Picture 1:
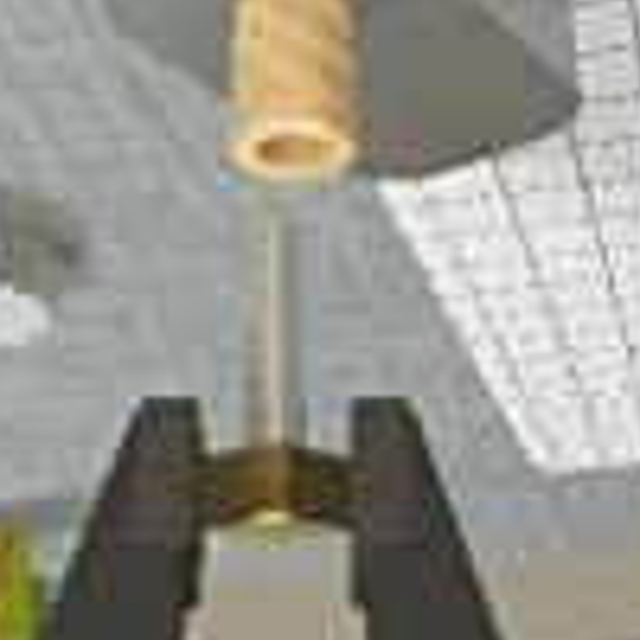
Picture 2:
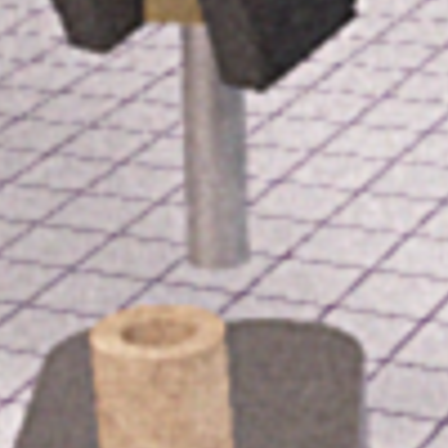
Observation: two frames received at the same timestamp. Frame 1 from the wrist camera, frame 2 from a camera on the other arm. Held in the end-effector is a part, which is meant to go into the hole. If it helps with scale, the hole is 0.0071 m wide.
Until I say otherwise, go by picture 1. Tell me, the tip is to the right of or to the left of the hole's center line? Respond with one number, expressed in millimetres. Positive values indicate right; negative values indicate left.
-1.9
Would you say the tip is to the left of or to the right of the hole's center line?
Left
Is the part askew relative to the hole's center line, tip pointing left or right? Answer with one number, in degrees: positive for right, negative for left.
-1.3
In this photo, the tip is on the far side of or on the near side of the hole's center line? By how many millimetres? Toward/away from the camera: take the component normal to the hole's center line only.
6.8 mm to the far side
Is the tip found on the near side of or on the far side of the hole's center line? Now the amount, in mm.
6.8 mm to the far side
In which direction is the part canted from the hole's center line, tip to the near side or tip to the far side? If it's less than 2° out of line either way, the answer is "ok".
Near side
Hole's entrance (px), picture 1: [293, 151]
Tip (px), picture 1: [273, 227]
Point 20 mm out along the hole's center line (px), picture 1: [291, 334]
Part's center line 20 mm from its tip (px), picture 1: [275, 414]
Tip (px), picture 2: [218, 260]
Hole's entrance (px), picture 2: [157, 330]
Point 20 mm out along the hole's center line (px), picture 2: [141, 131]
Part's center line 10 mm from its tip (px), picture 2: [215, 158]
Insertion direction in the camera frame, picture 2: [0.08, 0.96, 0.25]
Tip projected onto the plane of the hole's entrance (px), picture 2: [222, 312]
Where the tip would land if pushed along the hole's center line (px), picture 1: [274, 182]
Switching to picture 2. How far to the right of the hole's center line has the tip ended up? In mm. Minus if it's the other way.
6.3
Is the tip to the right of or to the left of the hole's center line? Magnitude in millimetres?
6.3 mm right
